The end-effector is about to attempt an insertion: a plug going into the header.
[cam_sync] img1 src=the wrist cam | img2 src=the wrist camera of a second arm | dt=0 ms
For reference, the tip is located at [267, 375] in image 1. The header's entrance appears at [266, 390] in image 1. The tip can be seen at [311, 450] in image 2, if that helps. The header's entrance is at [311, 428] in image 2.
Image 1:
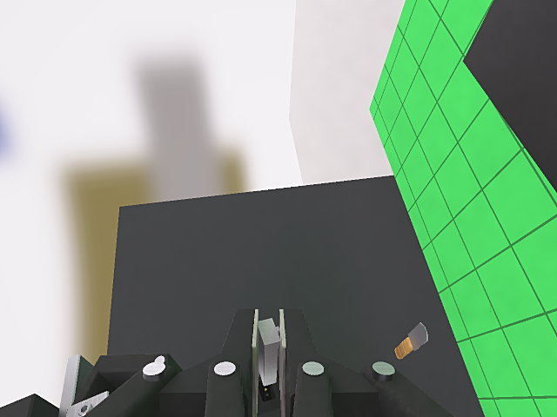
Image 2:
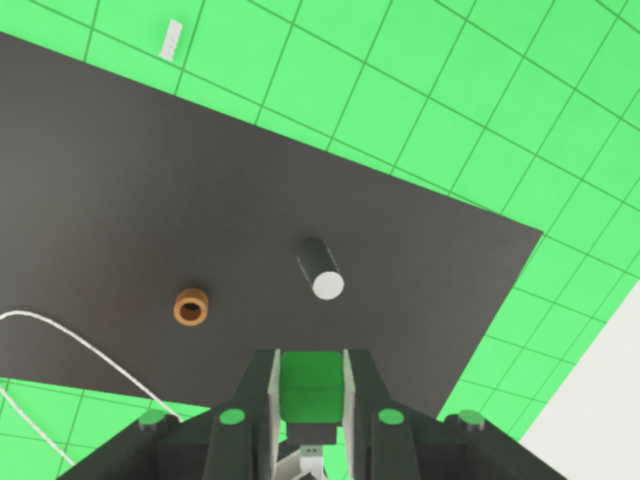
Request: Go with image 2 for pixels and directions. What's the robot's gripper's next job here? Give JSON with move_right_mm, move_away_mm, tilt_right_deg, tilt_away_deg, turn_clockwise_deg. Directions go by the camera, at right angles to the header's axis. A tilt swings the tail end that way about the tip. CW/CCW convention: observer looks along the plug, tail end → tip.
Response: {"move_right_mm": 0.0, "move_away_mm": -0.1, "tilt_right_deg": 0, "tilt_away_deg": 0, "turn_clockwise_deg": 0}

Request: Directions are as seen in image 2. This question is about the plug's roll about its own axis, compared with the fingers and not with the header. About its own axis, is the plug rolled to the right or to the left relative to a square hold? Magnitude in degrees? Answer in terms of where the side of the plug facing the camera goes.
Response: 17° left
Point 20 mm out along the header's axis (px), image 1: [267, 358]
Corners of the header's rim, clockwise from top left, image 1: [257, 382], [270, 378], [276, 398], [262, 402]
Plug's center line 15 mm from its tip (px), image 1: [267, 349]
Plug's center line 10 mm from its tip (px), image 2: [311, 470]
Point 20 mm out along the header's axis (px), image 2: [311, 471]
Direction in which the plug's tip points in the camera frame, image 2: [-0.01, -0.89, -0.46]
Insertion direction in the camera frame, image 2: [0.00, -0.89, -0.45]
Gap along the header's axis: 9.9 mm
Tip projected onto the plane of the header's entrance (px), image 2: [311, 428]
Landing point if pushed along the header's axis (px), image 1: [266, 389]

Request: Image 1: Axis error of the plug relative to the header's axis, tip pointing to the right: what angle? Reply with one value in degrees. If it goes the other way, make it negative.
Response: 0
